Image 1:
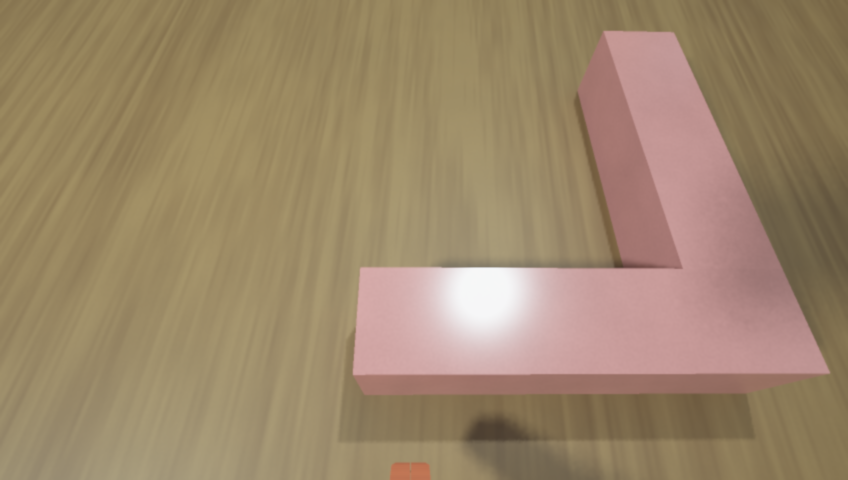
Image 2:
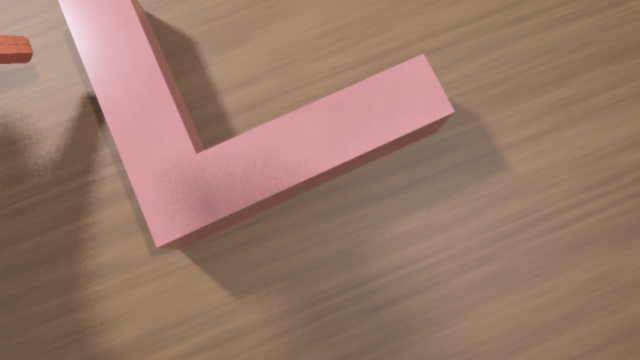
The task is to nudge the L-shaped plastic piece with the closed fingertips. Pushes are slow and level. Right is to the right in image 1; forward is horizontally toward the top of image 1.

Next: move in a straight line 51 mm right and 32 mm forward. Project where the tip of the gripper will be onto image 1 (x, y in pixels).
(599, 339)

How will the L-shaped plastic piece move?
It slides along with almost no turn.
